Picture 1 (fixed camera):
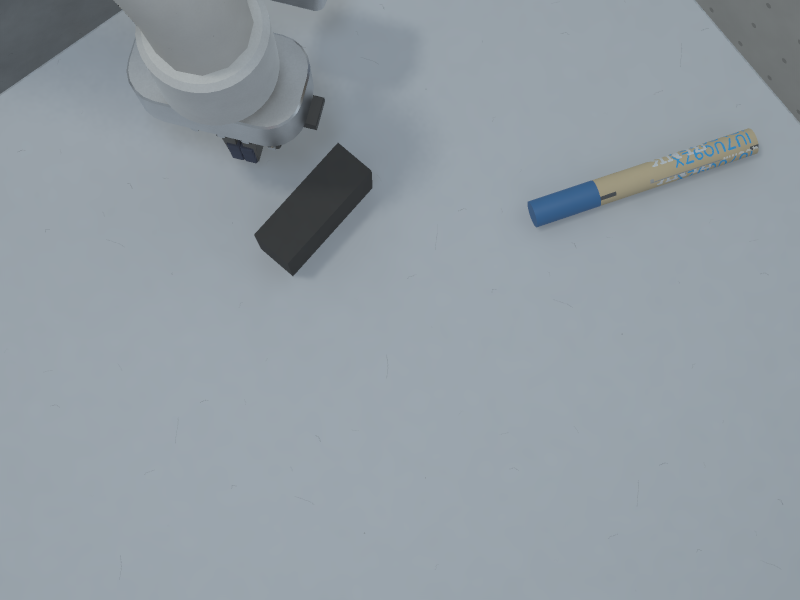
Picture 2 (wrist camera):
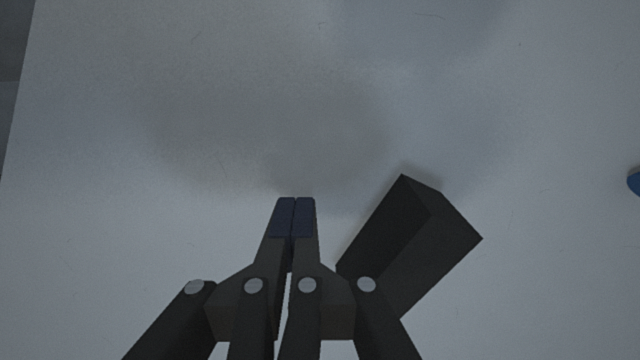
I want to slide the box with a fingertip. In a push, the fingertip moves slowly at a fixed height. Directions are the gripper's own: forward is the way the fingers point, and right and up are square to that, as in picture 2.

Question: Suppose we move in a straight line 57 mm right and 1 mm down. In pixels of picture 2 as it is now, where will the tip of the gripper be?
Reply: [423, 214]

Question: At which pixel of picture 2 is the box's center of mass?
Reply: [392, 254]

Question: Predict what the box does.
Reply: It slides, and turns clockwise by about 25° (seen from above).

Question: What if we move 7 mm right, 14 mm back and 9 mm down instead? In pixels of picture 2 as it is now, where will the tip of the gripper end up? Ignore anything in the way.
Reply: [313, 252]

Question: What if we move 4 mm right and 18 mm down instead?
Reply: [306, 244]

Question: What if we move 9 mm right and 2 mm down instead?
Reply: [318, 216]
